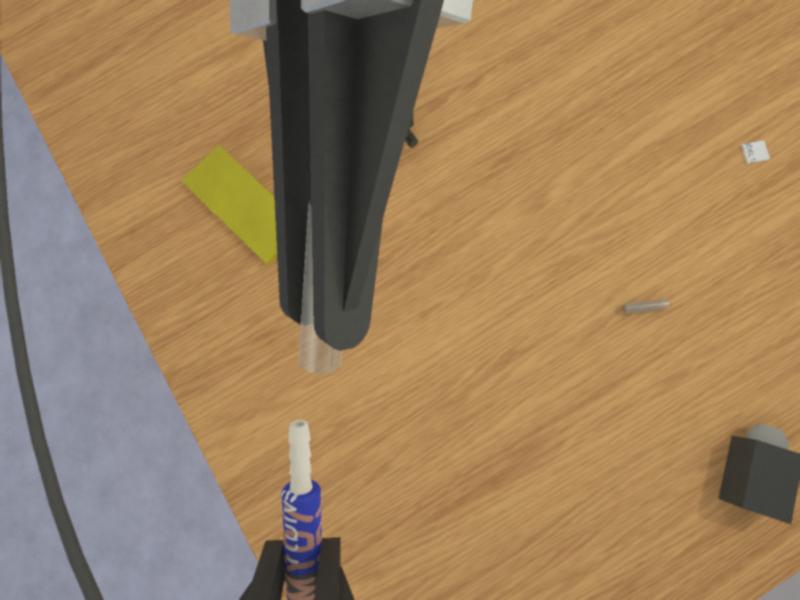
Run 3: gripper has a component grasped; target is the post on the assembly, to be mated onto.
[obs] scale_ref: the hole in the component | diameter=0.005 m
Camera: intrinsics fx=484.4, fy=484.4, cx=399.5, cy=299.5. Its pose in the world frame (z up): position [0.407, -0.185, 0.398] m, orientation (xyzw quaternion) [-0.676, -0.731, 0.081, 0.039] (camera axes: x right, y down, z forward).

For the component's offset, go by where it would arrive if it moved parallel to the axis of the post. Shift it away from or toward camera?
Toward
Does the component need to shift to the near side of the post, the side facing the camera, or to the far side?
near
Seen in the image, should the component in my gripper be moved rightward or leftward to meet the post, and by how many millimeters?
Leftward, 4.7 mm
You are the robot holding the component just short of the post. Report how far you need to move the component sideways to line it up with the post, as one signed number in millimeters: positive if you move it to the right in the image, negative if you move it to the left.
-4.7 mm
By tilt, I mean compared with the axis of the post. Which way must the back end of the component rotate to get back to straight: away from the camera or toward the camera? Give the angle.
Away from the camera, 14°
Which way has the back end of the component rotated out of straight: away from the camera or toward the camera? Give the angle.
Toward the camera, 14°
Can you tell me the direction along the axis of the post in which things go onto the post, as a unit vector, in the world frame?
[0.92, 0.04, -0.38]
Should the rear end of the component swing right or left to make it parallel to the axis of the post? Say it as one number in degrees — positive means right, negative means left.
-5
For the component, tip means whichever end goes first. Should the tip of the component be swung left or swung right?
It should be swung right.
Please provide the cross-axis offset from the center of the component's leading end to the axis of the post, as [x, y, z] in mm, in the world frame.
[1.6, -3.8, 3.4]
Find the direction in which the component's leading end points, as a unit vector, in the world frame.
[0.82, -0.10, -0.56]
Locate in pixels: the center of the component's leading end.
(320, 363)
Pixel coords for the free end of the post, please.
(298, 424)
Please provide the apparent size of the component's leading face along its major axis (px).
42
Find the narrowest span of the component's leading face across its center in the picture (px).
23
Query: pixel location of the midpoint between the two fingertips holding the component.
(322, 332)
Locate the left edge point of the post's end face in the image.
(290, 424)
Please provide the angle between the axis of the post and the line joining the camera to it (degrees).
63
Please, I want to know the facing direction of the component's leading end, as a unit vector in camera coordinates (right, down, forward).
[-0.14, 0.90, 0.42]
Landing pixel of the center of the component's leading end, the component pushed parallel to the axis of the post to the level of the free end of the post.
(321, 416)
